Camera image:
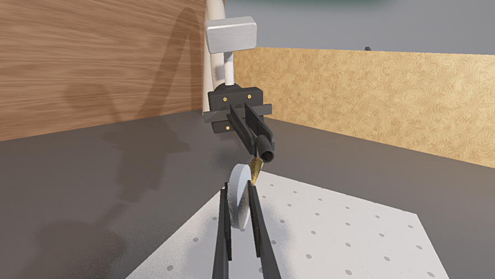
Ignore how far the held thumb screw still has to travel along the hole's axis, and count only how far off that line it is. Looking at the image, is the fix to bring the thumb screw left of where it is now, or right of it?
The fix is to bring it right.
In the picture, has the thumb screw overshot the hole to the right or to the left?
It has overshot to the left.
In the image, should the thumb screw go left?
No
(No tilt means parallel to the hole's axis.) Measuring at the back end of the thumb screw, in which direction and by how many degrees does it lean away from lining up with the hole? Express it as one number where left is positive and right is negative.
+20°
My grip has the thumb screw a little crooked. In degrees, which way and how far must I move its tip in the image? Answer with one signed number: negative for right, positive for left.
20°
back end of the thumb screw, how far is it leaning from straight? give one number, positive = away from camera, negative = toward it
-8°
